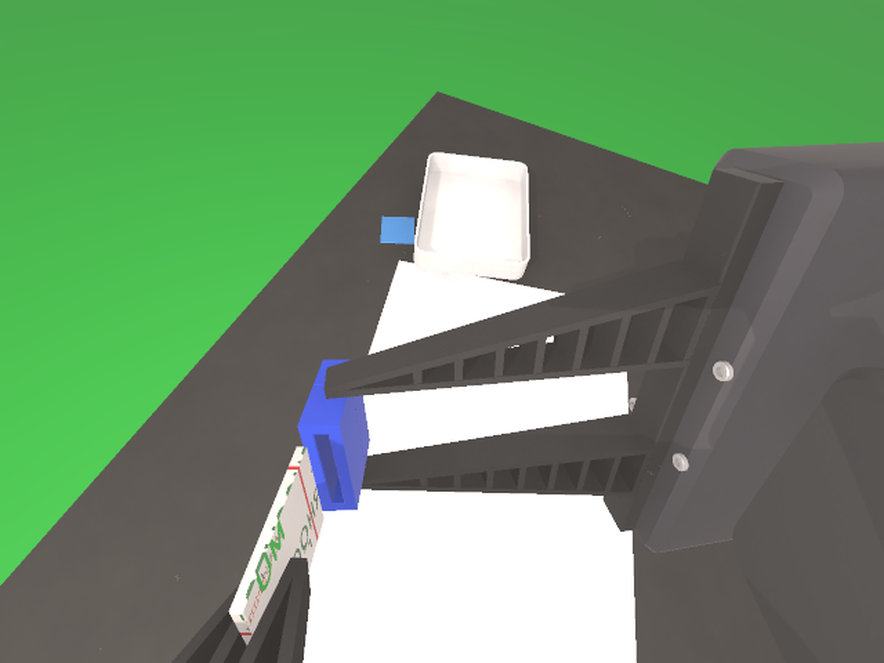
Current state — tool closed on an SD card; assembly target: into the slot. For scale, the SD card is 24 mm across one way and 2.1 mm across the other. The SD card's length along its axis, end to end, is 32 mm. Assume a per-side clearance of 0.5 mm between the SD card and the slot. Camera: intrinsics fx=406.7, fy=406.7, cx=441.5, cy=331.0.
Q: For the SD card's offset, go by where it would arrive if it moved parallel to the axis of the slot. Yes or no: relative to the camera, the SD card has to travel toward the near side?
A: No
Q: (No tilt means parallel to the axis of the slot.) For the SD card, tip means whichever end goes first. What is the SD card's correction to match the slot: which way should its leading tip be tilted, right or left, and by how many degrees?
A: Left, 2 degrees
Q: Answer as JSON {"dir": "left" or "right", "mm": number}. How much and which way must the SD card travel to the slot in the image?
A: {"dir": "right", "mm": 3.3}
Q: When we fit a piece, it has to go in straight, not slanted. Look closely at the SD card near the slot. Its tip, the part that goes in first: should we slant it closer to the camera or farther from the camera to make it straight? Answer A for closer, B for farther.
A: A
